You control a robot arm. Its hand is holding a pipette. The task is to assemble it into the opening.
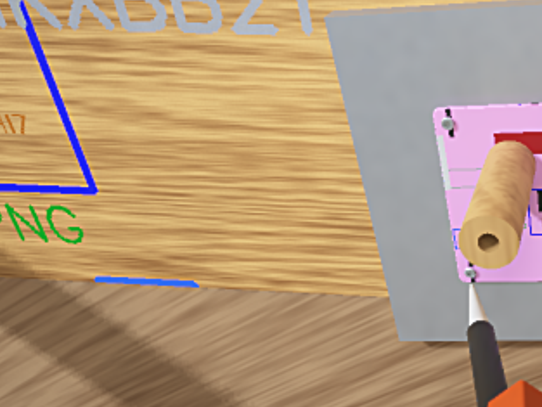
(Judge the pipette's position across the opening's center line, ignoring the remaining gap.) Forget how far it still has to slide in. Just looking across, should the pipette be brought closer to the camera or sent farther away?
closer
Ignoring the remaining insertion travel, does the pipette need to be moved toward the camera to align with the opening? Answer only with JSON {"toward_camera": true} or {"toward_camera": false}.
{"toward_camera": true}
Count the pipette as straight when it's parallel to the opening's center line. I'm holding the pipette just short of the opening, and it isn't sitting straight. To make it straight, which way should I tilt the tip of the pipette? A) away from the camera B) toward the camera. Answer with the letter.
B
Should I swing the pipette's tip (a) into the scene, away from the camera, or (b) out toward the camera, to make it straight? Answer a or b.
b
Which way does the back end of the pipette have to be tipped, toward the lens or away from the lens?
Away from the lens
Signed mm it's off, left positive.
1.4 mm
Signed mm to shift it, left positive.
-1.4 mm
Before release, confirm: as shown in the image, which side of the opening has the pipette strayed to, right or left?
Left
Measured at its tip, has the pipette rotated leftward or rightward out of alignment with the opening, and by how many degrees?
Leftward, 9°
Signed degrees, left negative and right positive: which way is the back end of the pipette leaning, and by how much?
+9°
